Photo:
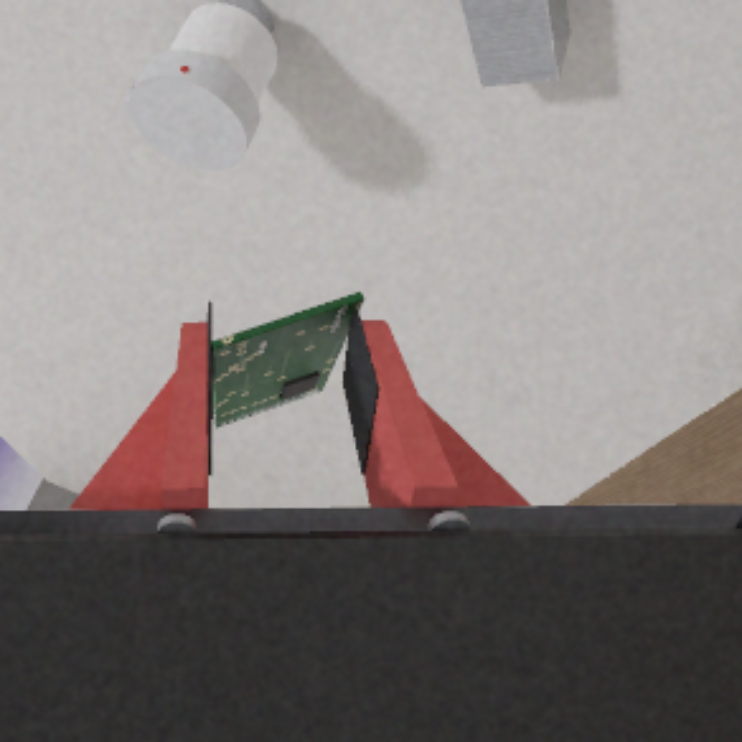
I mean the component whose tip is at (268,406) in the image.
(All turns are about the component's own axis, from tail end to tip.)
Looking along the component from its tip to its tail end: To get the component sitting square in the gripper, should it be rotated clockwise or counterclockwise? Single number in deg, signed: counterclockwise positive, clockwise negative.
19

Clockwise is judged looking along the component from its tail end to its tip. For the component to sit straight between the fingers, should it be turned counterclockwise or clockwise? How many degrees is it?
Clockwise, 19°

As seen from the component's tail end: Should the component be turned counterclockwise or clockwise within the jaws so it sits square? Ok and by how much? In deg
Clockwise, 19°

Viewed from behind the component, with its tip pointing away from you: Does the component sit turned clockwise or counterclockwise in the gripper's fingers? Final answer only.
Counterclockwise
